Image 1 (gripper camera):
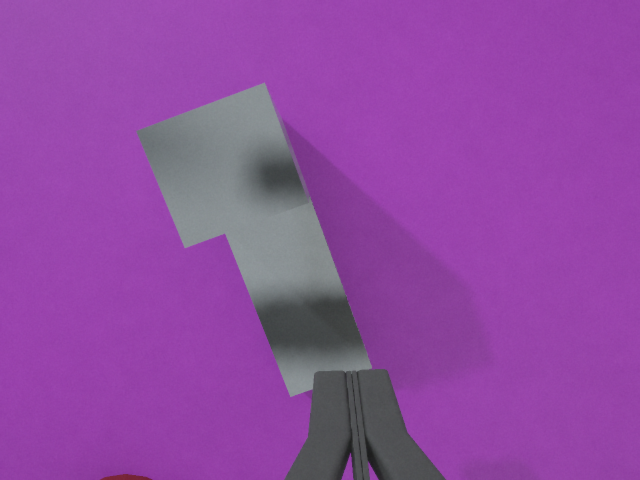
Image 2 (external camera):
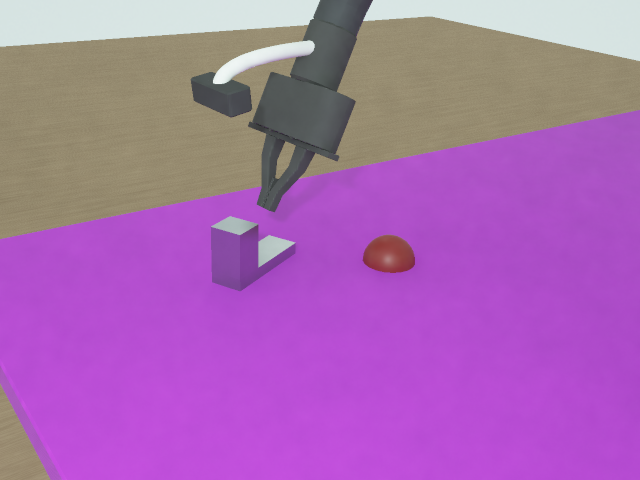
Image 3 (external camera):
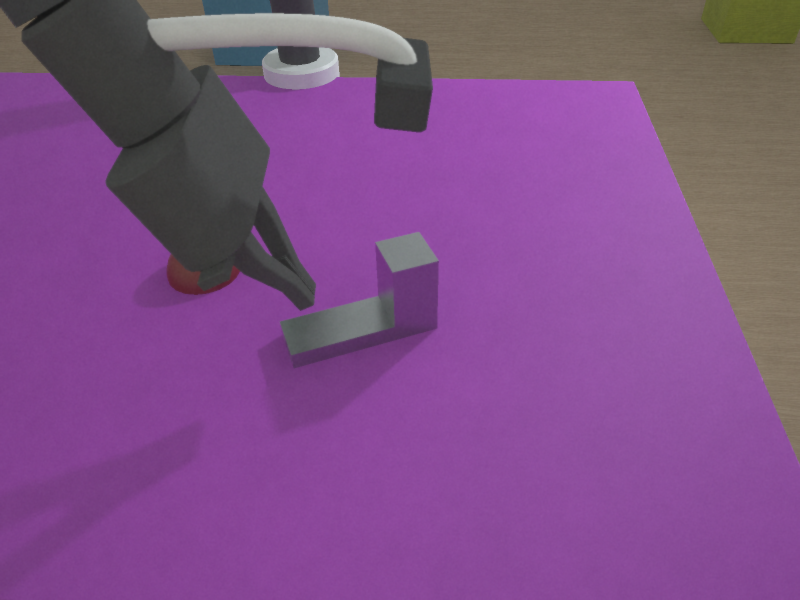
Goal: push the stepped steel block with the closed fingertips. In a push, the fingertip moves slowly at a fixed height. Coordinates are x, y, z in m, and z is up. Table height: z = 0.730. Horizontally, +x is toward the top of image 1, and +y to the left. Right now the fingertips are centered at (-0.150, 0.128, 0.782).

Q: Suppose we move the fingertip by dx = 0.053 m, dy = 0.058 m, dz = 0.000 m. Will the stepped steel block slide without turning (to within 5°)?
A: No

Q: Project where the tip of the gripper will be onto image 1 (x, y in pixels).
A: (140, 202)
